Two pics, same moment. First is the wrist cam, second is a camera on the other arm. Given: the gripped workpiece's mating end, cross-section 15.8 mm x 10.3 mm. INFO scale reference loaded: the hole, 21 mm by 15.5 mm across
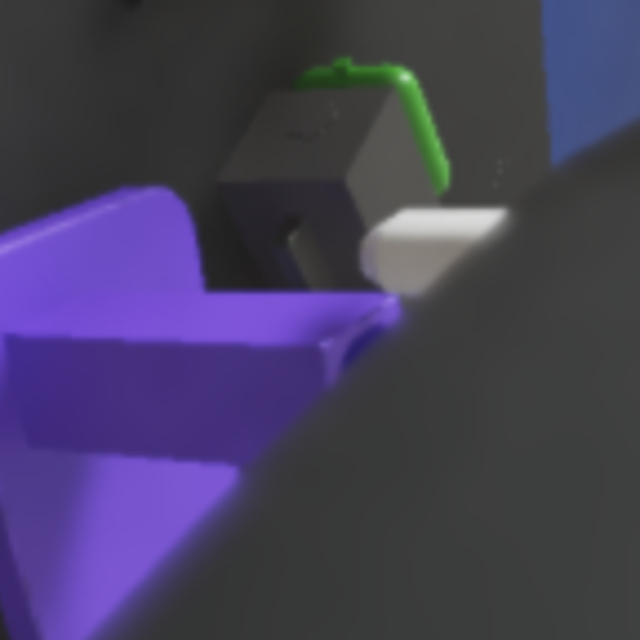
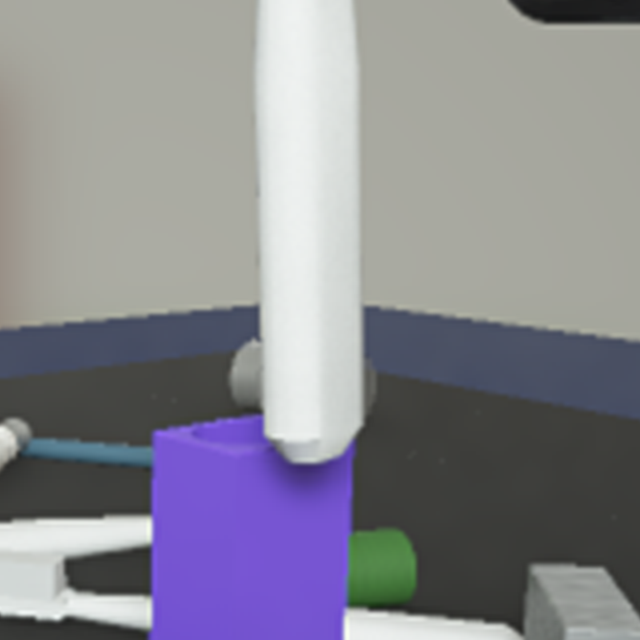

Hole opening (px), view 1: [372, 380]
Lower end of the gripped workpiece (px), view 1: [373, 252]
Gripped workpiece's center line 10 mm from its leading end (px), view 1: [434, 252]
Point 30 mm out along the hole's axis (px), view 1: [558, 385]
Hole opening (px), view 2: [253, 431]
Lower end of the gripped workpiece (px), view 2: [313, 455]
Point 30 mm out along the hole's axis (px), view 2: [259, 237]
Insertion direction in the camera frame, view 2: [0.01, 0.97, 0.24]
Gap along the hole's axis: 0 mm
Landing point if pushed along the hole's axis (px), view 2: [313, 458]
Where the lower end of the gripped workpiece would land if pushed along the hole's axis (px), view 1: [371, 252]
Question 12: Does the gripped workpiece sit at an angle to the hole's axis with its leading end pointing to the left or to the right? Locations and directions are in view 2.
Right
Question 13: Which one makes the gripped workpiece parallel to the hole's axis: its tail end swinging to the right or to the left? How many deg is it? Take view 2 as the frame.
3° right
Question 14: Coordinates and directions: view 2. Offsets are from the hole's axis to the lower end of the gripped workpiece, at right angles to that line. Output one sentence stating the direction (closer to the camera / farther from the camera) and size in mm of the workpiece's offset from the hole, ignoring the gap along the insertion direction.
The workpiece is 17 mm closer to the camera.
